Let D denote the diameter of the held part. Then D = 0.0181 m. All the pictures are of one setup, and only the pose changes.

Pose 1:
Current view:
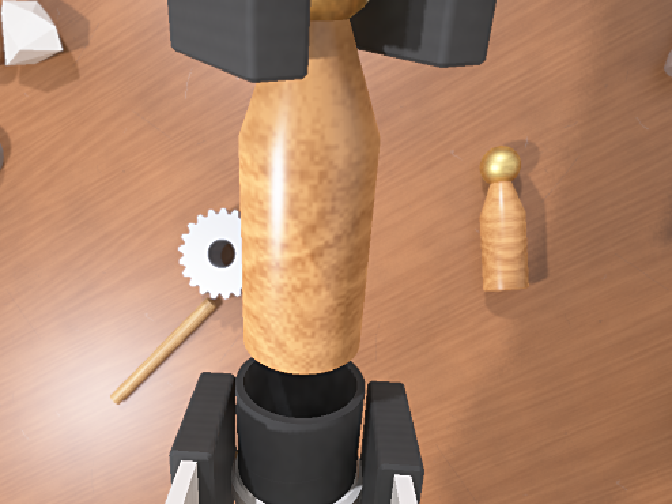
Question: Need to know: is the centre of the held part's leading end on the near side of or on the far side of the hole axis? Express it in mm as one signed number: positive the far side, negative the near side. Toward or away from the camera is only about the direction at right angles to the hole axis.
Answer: 0.0
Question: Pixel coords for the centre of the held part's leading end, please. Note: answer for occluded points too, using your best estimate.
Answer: [301, 341]
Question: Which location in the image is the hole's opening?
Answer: [300, 380]
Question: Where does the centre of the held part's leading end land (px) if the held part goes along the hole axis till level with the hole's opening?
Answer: [300, 380]

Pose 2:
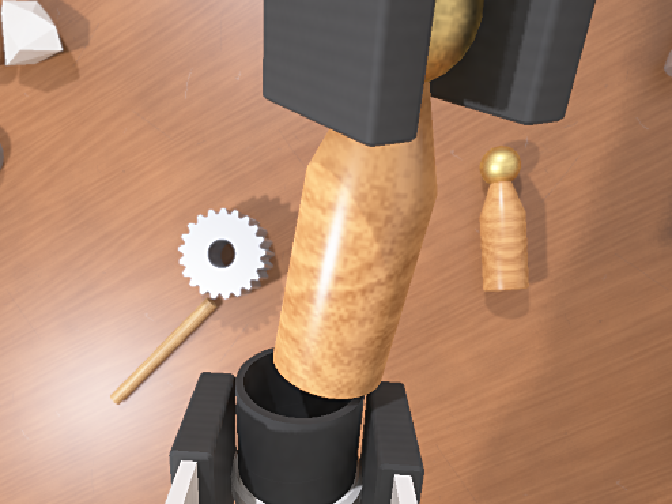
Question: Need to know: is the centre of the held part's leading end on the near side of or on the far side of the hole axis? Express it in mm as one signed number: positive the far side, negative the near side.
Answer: 2.3
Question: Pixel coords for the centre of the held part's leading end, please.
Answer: [326, 366]
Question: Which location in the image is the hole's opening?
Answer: [300, 380]
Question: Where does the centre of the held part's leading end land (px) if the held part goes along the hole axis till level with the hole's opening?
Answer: [326, 374]

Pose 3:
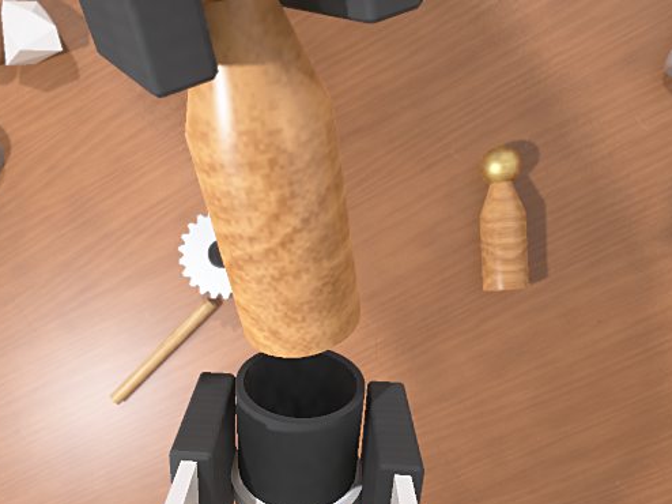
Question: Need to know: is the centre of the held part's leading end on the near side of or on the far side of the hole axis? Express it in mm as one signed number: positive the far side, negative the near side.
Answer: 0.0
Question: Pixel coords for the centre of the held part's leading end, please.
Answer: [301, 319]
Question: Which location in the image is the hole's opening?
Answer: [300, 380]
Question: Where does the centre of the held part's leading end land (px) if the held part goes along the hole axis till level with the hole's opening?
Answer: [299, 380]

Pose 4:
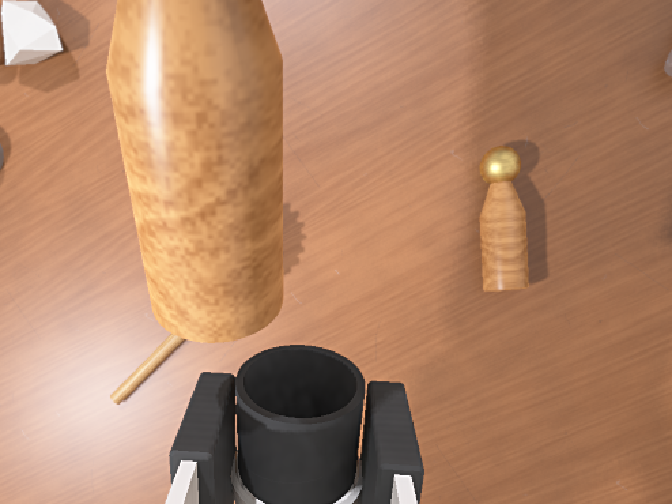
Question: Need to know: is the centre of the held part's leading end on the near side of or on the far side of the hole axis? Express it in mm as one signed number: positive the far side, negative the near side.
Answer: -5.7
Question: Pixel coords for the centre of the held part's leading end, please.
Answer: [218, 301]
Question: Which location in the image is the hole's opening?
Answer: [300, 380]
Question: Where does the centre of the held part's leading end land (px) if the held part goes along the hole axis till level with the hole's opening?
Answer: [223, 403]

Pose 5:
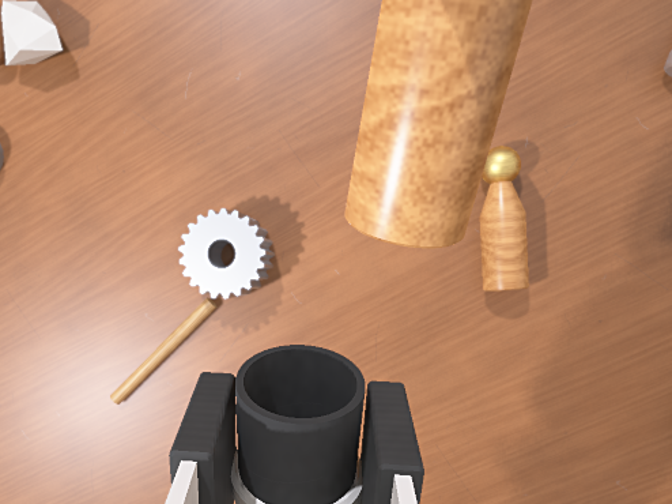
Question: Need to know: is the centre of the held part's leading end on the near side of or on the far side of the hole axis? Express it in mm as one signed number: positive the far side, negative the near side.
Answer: 9.4
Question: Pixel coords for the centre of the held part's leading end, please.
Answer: [403, 225]
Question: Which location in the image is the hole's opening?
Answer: [300, 380]
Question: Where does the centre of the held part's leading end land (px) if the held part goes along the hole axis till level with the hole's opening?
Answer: [386, 356]

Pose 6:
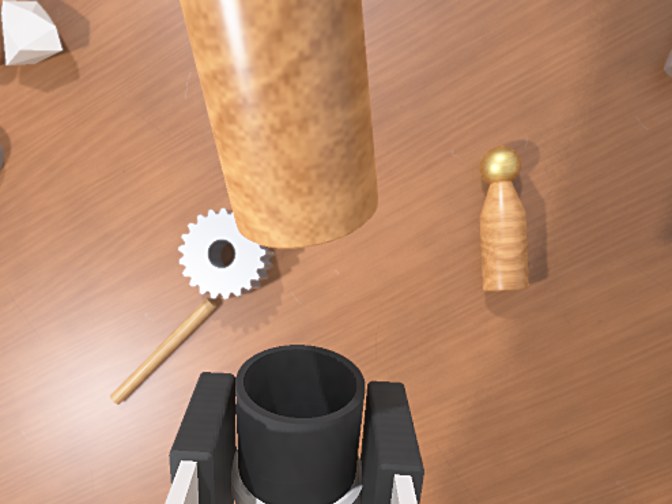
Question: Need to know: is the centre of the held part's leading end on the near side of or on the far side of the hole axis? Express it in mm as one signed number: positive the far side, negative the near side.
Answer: -5.9
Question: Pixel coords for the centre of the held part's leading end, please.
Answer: [306, 213]
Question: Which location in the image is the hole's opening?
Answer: [300, 380]
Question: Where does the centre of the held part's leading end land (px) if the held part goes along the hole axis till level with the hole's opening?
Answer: [299, 403]

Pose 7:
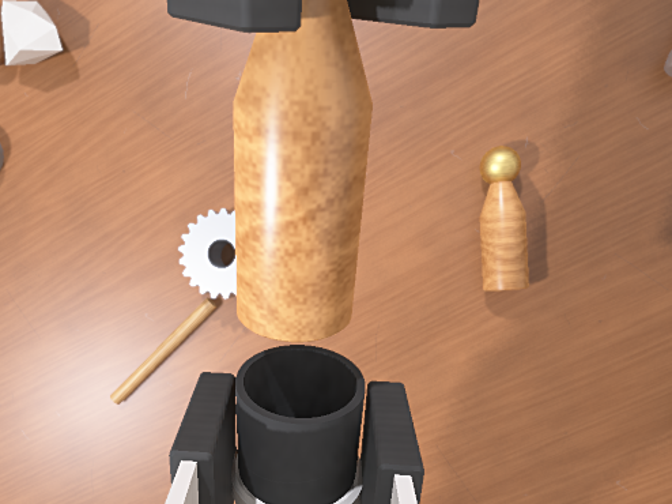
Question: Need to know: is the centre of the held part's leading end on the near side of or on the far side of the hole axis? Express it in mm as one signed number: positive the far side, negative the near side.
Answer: 2.8
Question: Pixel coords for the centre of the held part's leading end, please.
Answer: [294, 313]
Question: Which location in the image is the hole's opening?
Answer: [300, 380]
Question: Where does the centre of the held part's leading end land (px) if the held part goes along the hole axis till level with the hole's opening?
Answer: [292, 370]

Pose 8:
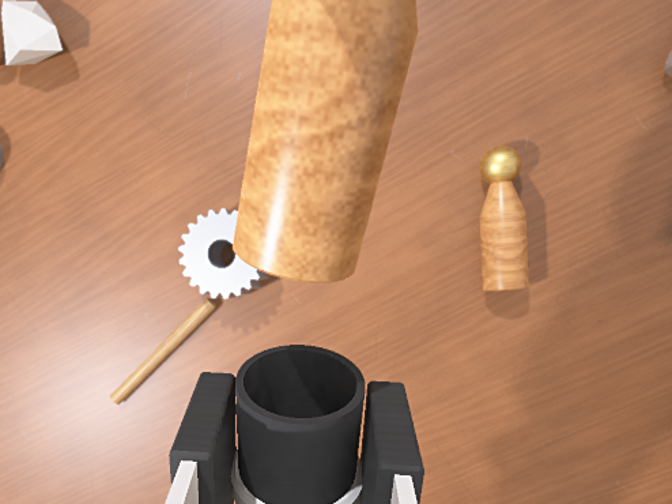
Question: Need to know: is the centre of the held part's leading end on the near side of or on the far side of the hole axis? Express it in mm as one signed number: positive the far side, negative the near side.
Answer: 0.8
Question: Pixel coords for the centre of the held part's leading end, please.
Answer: [293, 258]
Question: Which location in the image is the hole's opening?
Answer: [300, 380]
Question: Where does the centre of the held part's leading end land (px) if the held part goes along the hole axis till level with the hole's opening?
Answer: [290, 377]
